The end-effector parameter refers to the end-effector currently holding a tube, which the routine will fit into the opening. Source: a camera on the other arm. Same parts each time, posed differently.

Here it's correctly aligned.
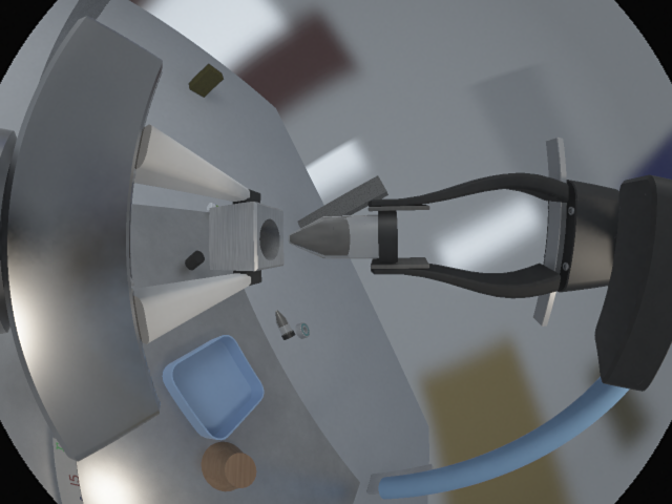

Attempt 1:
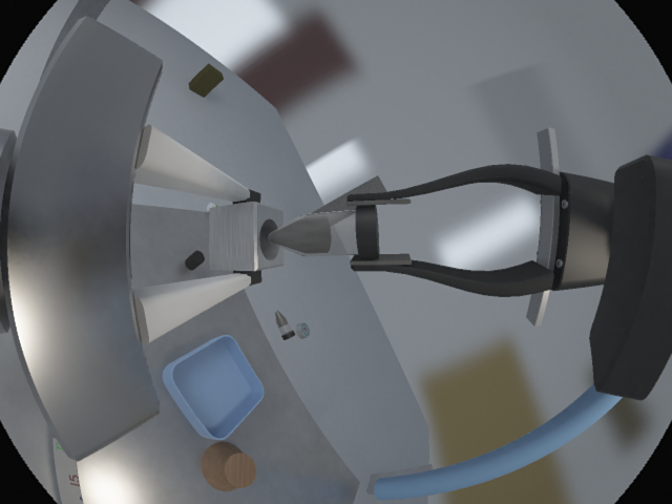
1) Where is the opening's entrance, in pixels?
(270, 239)
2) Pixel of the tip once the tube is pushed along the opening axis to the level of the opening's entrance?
(266, 238)

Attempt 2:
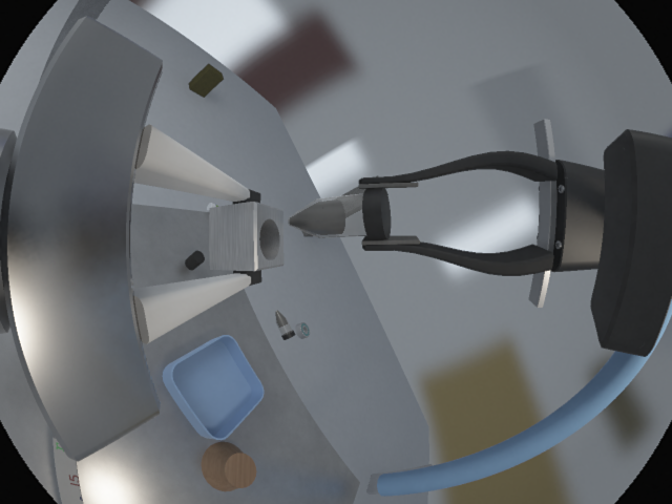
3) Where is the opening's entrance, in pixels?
(270, 239)
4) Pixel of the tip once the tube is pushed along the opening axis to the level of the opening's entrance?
(277, 222)

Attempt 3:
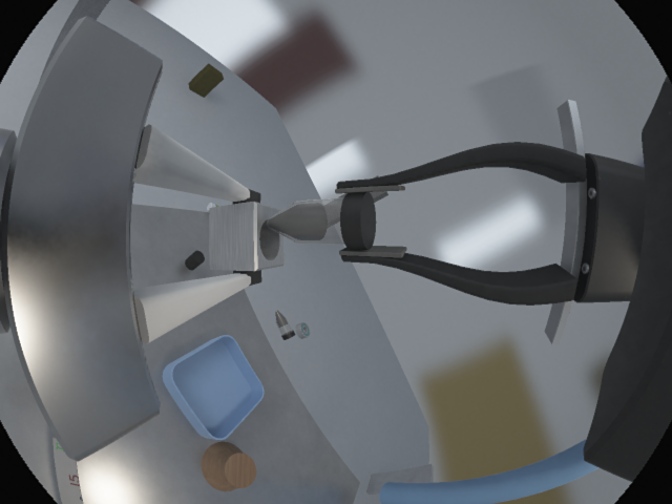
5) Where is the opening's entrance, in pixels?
(270, 239)
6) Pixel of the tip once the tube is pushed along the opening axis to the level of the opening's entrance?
(268, 223)

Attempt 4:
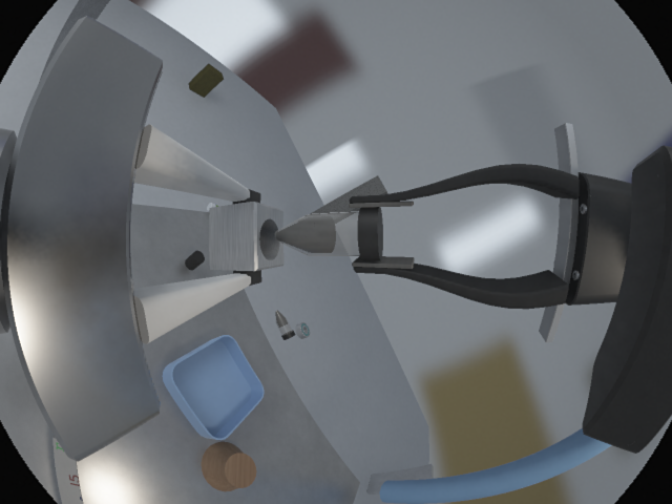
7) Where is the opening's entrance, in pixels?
(270, 239)
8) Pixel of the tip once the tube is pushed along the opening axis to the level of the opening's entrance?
(269, 236)
